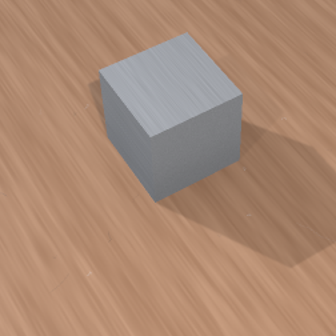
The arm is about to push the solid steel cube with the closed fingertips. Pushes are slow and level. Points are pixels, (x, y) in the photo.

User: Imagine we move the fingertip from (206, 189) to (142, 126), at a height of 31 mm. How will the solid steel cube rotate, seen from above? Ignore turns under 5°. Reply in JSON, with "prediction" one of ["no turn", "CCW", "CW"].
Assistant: {"prediction": "CW"}
